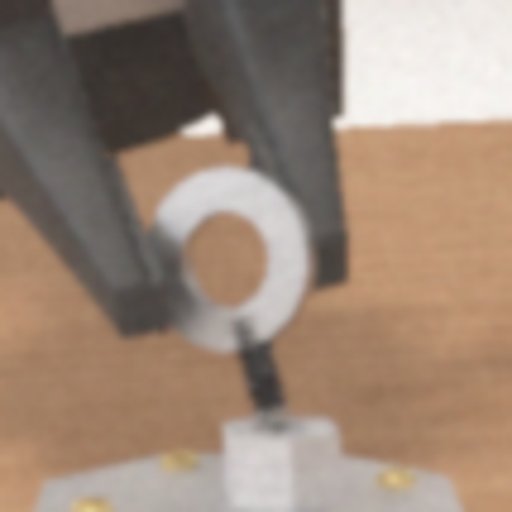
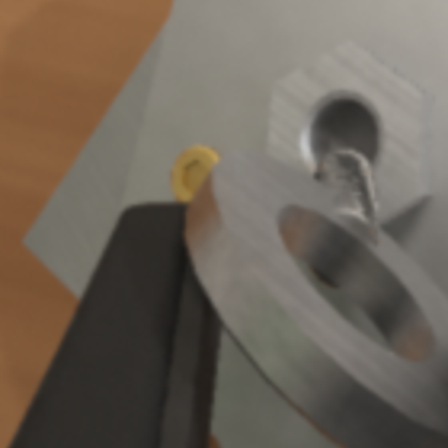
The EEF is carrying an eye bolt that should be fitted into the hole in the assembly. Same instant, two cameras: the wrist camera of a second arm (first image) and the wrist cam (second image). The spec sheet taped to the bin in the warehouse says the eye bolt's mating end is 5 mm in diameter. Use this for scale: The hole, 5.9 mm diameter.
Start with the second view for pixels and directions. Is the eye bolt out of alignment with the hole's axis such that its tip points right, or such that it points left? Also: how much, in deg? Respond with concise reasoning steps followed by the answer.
Tip at (343, 182)
20 mm back along its center line: (341, 309)
If it were straight, that would be at (276, 186)
The difference has a component of 61.5 px right
At about 16.14 px/mm, that's 61.5 / 16.14 = 3.8 mm
Its tail end leans asin(3.8 / 20) = 11° that way, so its tip points left
=> 11° left
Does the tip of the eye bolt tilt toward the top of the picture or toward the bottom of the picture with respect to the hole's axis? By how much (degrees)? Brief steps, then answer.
Tip at (343, 182)
20 mm back along its center line: (341, 309)
If it were straight, that would be at (276, 186)
The difference has a component of 123.6 px toward the bottom of the picture
At about 20.04 px/mm, that's 123.6 / 20.04 = 6.2 mm
Its tail end leans asin(6.2 / 20) = 18° that way, so its tip points toward the top of the picture
=> 18° up
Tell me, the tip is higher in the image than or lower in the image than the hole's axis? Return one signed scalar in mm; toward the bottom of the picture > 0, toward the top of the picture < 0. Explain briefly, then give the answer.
Tip at (343, 182), hole at (342, 138)
Gap along the axis ≈ 1.0 mm
Pushed straight in, it lands at (346, 182)
Its miss has a component of 44.1 px toward the bottom of the picture
Scale that way ≈ 14.42 px/mm
Offset = 44.1 / 14.42 = 3.1 mm
=> 3.1
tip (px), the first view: (272, 414)
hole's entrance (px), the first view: (280, 428)
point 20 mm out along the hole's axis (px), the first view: (279, 257)
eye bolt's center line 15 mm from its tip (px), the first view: (239, 293)
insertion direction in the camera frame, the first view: [0.01, 0.96, 0.28]
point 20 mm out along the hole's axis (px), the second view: (277, 130)
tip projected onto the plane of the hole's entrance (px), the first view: (272, 422)
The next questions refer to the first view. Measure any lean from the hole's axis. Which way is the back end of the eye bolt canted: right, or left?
It's canted left.
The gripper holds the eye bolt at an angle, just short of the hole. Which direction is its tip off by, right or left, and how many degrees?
Right, 15 degrees
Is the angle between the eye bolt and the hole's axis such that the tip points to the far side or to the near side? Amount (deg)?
16° to the near side
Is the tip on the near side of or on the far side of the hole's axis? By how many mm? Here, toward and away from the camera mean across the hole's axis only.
2.9 mm to the far side
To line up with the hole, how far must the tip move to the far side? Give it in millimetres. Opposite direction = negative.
-2.9
